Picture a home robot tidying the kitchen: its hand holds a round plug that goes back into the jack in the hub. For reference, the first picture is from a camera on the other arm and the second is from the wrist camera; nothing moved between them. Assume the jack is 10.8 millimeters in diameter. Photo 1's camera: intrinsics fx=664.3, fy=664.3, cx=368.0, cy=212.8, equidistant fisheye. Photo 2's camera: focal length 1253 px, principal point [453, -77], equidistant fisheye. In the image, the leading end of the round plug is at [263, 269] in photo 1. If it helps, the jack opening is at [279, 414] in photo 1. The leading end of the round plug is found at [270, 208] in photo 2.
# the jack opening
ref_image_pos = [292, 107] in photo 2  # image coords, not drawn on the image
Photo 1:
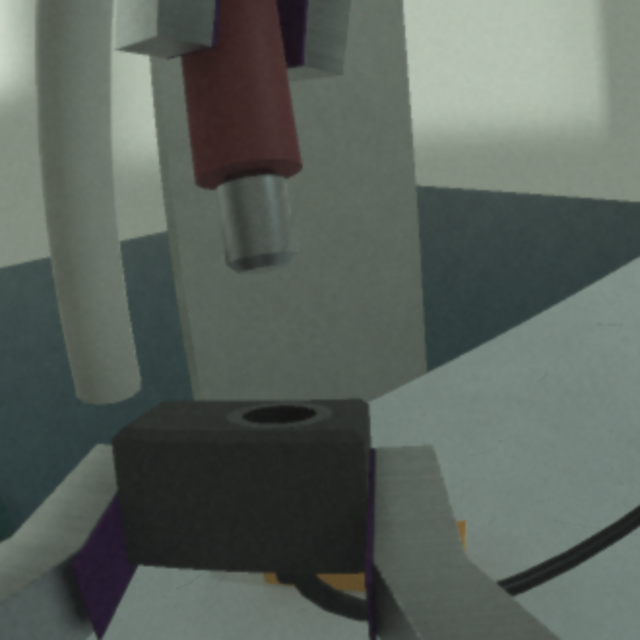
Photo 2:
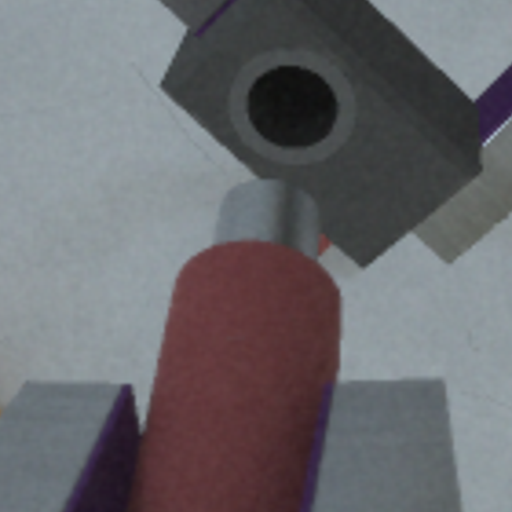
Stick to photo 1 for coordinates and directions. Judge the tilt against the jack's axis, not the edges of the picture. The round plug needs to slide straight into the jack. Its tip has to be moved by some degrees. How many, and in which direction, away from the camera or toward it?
8 degrees, away from the camera.
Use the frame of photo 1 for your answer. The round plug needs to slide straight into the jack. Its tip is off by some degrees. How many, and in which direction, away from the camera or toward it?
8 degrees, toward the camera.
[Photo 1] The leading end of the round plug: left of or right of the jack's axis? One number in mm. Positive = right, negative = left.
-1.0
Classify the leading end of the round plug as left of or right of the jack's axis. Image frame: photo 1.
left
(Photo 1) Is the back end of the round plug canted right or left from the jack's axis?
left
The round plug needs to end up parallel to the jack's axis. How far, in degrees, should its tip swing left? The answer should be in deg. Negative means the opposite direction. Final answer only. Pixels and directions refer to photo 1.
+7
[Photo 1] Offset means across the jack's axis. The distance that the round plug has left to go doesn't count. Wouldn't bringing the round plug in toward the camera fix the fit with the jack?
Yes
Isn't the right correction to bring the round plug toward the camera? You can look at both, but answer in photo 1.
Yes
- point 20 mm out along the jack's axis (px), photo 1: [271, 275]
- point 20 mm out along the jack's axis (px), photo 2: [270, 189]
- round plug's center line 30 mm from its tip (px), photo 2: [240, 433]
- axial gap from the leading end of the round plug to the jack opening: 20.8 mm
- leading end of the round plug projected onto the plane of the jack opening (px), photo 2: [292, 121]
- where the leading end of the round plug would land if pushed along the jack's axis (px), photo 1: [272, 412]
